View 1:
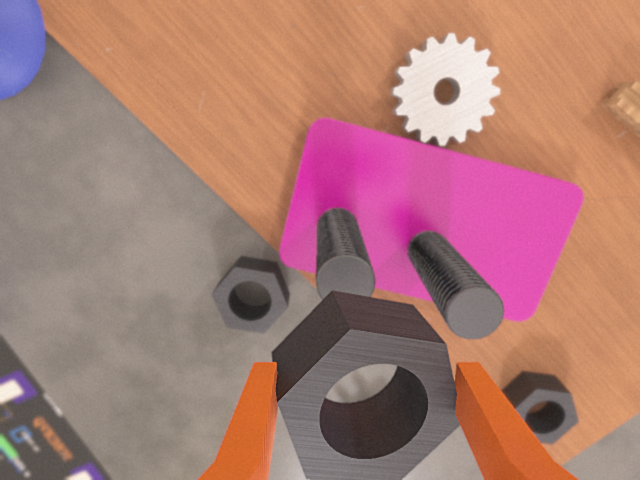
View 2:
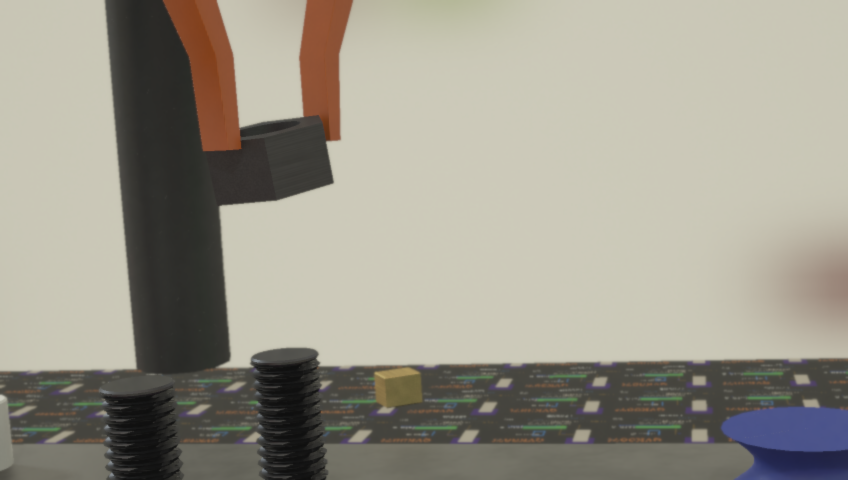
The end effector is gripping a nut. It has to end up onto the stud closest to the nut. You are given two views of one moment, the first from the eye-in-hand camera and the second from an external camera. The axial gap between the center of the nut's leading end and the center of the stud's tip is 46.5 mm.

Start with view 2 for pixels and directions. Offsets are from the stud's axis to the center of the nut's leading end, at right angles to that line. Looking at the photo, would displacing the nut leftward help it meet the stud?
Yes

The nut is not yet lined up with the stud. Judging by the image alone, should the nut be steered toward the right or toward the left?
Toward the left

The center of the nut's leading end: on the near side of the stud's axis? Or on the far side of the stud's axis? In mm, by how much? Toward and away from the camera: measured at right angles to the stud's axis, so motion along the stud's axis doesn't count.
0 mm

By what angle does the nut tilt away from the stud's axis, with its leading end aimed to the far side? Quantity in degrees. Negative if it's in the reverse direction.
6.5

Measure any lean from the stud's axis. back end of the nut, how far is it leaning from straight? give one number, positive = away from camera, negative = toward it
-6.5°
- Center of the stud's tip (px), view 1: [345, 283]
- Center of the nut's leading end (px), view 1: [353, 362]
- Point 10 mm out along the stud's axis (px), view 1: [347, 296]
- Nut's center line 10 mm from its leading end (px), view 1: [364, 390]
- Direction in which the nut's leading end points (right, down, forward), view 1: [-0.17, -0.29, 0.94]
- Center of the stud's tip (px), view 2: [284, 353]
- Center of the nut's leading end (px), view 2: [275, 189]
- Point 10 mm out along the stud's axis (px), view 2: [281, 318]
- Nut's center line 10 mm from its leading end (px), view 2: [268, 154]
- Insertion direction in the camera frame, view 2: [0.06, 0.99, 0.11]
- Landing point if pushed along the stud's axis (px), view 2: [288, 353]
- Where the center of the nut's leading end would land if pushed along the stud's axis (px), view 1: [342, 282]

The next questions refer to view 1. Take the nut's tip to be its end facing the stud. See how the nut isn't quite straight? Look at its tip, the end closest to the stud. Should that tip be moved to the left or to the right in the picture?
Right

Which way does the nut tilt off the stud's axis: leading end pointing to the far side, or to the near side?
Near side
